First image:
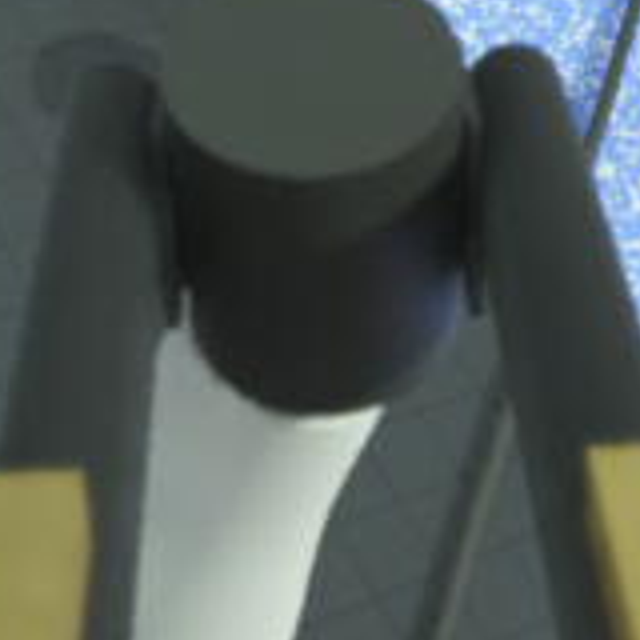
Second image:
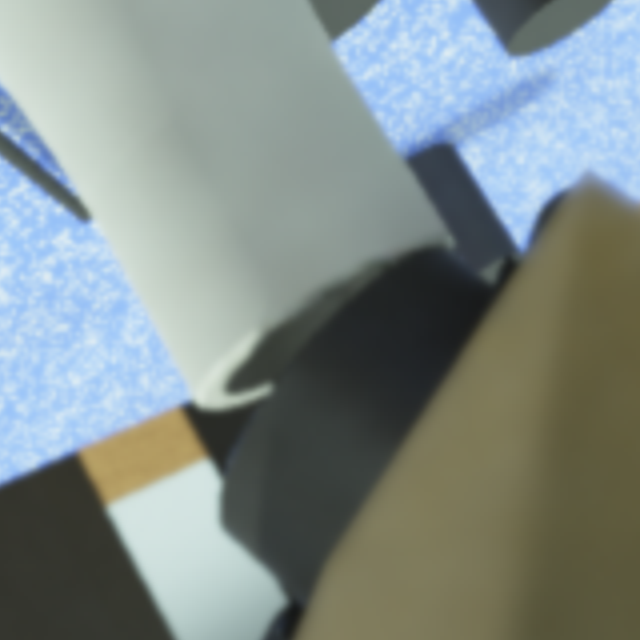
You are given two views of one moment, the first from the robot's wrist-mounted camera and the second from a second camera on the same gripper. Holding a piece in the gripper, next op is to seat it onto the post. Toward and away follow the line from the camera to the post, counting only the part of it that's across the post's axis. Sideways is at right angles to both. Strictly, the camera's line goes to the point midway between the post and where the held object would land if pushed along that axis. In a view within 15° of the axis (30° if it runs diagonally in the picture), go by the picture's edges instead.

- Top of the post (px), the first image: (293, 327)
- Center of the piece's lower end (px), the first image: (324, 305)
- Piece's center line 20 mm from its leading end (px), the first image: (315, 151)
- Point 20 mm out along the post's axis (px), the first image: (364, 181)
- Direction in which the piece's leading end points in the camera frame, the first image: [0.08, 0.76, 0.65]
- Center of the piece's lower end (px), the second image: (341, 389)
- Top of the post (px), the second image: (330, 325)
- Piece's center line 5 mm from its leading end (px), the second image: (394, 434)
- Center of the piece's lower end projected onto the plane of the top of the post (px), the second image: (311, 339)
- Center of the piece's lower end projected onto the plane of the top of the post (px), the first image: (310, 332)

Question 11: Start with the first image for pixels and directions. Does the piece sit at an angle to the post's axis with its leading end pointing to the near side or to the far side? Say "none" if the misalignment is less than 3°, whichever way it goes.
Far side

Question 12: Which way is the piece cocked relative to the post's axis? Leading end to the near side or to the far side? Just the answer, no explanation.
Far side

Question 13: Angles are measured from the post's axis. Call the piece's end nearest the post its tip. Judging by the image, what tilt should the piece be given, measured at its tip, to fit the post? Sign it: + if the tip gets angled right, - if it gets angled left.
-18°

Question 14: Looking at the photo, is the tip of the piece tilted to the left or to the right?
To the right.
